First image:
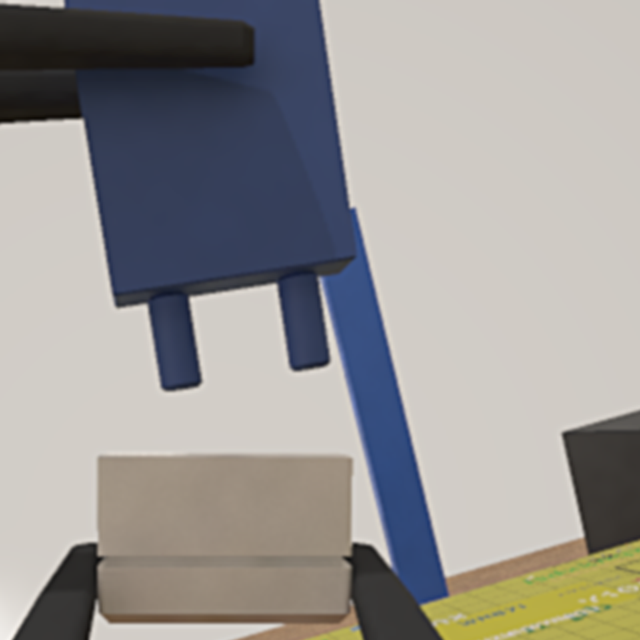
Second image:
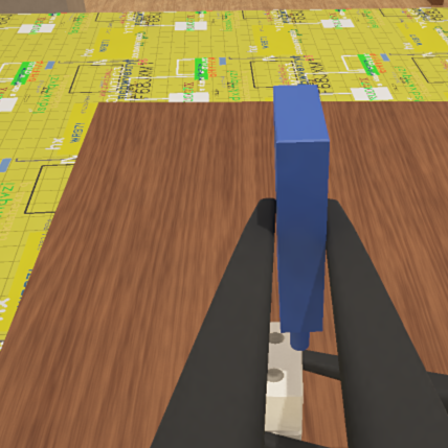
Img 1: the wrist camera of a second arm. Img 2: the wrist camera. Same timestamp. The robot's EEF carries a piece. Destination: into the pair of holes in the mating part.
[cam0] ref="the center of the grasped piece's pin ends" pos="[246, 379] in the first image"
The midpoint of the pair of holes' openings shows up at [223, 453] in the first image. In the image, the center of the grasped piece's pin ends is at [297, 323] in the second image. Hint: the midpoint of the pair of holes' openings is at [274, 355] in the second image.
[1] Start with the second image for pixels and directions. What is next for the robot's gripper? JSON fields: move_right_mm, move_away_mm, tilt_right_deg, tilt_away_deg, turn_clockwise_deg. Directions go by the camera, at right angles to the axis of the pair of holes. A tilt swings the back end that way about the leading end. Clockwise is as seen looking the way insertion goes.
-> {"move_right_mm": -7.3, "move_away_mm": -3.1, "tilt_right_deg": 1, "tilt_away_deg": 9, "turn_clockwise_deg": 3}

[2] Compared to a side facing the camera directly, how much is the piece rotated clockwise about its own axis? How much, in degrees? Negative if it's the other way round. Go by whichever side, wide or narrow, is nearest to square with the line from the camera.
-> -3

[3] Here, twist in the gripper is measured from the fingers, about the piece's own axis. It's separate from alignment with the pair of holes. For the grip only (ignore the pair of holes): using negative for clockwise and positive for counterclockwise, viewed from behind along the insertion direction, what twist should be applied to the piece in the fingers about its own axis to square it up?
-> -3°

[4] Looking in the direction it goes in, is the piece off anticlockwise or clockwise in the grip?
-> anticlockwise
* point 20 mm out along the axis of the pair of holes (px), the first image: [223, 315]
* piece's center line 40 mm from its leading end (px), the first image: [201, 86]
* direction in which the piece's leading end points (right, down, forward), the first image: [0.16, 0.98, 0.08]
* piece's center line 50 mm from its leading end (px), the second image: [298, 192]
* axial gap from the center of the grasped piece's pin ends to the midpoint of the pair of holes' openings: 10.5 mm
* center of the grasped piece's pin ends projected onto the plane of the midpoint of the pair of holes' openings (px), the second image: [297, 349]
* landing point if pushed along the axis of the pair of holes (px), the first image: [246, 455]

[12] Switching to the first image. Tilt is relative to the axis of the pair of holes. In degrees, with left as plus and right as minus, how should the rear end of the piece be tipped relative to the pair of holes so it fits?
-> -9°
